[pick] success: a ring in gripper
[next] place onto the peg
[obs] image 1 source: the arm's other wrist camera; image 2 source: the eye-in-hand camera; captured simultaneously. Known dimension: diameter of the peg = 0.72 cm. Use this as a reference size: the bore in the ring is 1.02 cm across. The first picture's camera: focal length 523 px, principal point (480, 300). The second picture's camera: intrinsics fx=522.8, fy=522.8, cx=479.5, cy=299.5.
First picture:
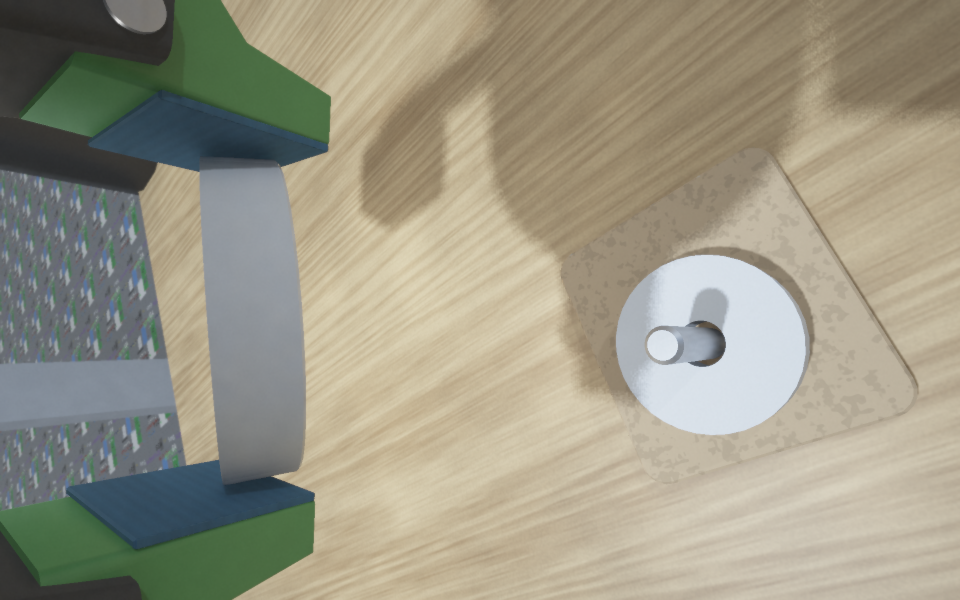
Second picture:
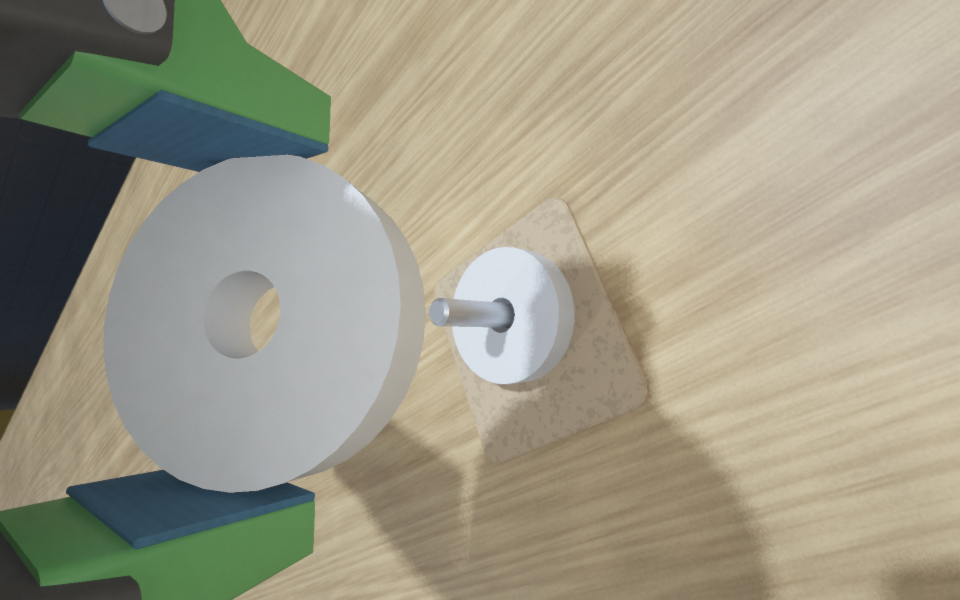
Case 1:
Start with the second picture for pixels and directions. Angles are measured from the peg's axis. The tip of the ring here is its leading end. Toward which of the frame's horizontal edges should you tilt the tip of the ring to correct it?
Toward the top edge
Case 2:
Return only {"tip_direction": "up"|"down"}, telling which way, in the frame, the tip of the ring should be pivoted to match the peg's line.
{"tip_direction": "up"}
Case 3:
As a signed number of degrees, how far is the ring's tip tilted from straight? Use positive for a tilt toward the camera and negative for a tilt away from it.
-27°
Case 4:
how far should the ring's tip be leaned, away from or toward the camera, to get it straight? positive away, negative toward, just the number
-27°
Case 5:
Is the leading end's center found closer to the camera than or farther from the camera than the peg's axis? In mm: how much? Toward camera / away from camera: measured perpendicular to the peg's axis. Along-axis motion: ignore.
Closer, 30 mm
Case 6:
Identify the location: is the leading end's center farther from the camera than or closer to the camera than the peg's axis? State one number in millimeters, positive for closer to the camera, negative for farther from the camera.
30
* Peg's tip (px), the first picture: (662, 345)
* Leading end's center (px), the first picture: (284, 315)
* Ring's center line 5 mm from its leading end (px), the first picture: (241, 318)
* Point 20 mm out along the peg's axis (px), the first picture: (618, 347)
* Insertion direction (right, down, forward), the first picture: [0.61, 0.05, 0.79]
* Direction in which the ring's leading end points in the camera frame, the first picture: [0.90, -0.06, 0.43]
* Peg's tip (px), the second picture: (436, 311)
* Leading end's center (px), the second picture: (283, 322)
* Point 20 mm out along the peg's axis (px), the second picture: (371, 308)
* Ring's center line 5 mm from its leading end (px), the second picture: (259, 317)
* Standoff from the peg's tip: 57 mm
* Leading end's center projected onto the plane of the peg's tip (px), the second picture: (535, 328)
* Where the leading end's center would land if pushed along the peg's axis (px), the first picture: (521, 323)
